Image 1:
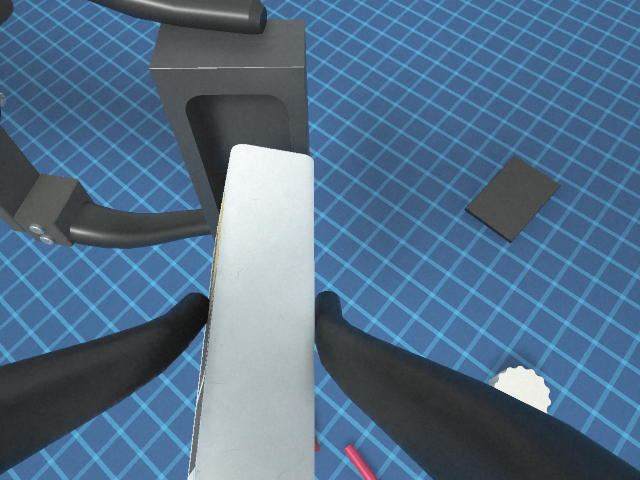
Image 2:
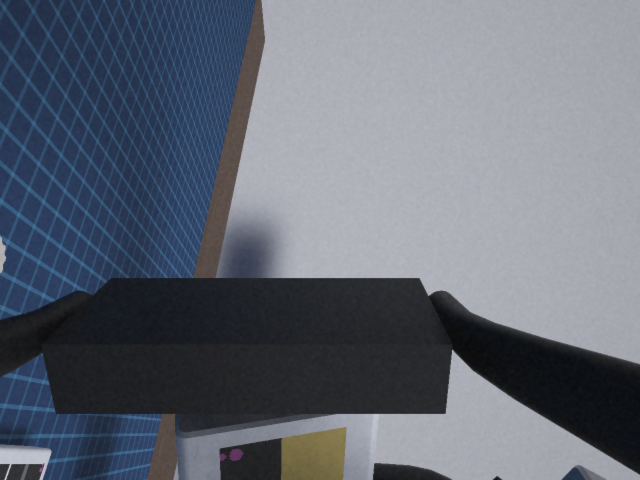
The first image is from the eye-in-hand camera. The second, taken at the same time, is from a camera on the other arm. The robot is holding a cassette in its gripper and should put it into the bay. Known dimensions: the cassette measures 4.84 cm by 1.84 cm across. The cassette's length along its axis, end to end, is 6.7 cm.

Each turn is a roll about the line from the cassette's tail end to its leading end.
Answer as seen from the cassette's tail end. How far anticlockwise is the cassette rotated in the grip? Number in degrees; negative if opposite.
-16
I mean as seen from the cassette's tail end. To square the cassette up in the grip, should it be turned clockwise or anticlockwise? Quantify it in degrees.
Anticlockwise, 16 degrees
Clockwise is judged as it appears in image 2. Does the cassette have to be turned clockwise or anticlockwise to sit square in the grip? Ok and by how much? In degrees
Clockwise, 16 degrees
